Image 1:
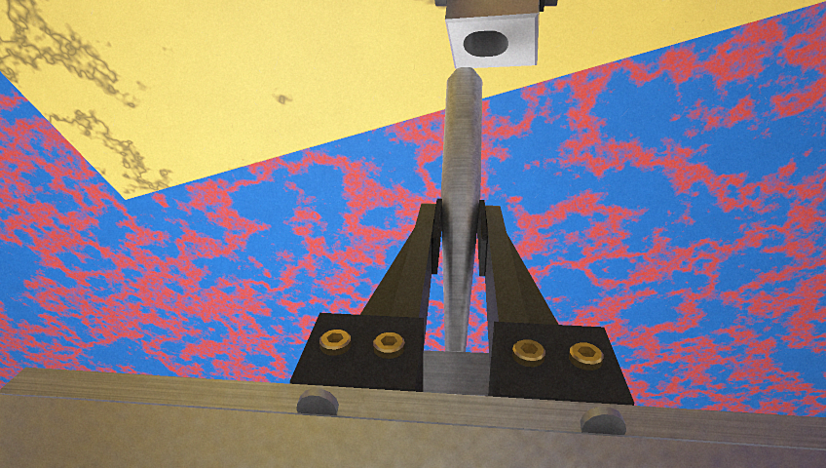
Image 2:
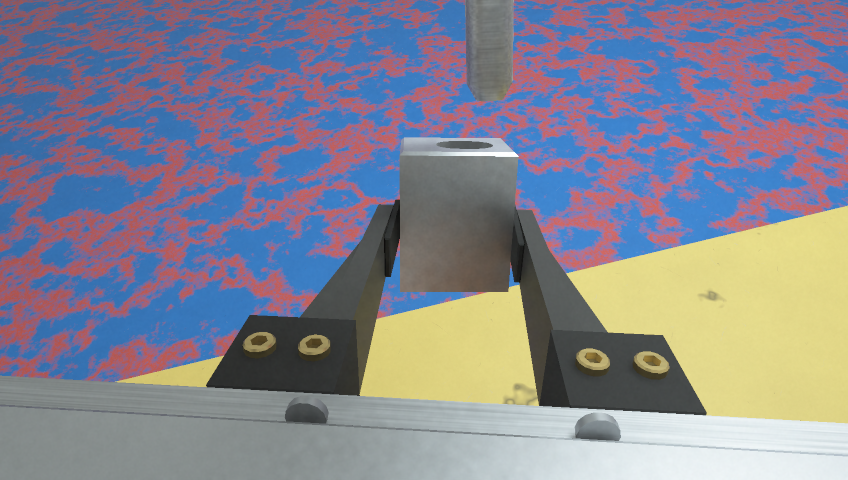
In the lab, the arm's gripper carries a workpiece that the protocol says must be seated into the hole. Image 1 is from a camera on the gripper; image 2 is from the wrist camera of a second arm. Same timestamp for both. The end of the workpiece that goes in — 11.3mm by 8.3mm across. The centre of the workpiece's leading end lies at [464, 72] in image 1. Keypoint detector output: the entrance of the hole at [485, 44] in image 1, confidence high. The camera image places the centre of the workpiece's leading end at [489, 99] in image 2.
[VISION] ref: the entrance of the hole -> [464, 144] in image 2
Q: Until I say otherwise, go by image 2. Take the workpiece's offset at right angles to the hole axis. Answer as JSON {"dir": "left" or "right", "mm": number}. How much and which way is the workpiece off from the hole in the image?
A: {"dir": "right", "mm": 6}
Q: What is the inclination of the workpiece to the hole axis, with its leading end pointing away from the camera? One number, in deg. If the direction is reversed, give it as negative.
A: 3
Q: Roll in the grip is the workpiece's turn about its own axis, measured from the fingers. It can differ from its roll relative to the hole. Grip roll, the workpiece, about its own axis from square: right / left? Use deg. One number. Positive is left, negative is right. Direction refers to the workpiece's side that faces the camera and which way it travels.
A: -5
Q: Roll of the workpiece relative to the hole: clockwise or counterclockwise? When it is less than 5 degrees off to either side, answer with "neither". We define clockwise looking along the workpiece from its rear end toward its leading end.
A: neither
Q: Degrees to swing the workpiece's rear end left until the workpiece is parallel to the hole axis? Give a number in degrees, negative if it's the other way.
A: -3
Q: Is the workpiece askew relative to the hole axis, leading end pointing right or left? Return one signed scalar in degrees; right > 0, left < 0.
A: 3
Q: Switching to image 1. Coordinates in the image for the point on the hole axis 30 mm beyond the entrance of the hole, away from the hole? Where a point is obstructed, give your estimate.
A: [478, 122]
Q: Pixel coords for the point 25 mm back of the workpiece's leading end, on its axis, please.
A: [462, 137]
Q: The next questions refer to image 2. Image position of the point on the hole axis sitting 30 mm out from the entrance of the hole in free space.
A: [469, 17]
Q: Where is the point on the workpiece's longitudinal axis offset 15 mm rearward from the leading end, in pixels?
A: [489, 35]
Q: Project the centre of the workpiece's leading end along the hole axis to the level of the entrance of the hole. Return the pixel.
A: [487, 145]
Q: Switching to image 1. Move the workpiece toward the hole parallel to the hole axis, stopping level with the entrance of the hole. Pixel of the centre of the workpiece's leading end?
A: [467, 44]
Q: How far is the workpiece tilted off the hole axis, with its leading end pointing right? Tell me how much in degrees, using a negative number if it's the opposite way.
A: -3
